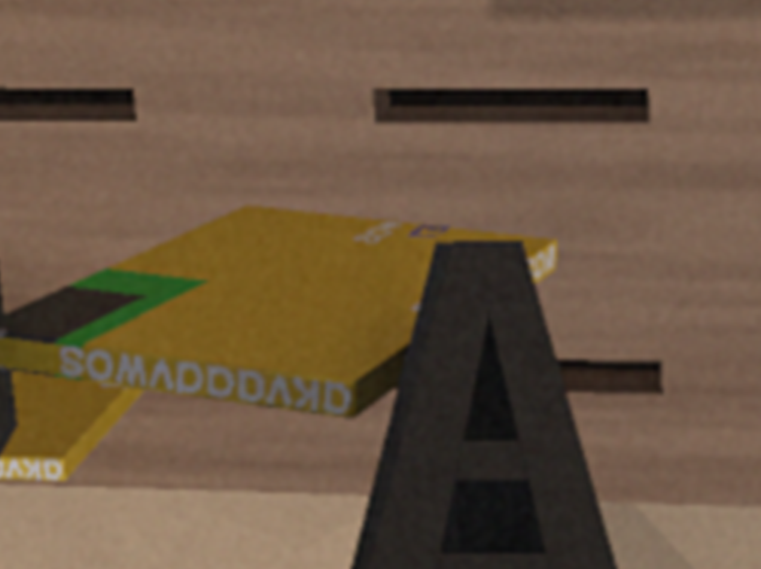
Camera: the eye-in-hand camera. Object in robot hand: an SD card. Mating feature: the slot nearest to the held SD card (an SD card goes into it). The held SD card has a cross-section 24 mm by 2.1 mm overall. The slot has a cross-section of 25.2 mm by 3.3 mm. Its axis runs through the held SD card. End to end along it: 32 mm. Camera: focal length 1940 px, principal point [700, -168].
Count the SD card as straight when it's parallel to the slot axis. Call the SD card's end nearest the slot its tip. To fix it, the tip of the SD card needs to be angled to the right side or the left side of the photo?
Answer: It needs to be angled to the left side.
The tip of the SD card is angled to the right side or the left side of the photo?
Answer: It is angled to the right side.
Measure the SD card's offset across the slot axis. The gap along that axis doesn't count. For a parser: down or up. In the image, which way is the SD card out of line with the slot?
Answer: up
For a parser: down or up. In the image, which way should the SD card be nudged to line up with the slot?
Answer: down
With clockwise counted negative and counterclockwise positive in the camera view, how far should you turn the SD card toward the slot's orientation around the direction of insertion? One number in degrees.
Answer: +2.8°
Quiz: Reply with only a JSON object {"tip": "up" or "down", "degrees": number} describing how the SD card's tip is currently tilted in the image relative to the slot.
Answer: {"tip": "down", "degrees": 7.9}
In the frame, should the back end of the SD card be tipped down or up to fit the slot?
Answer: down
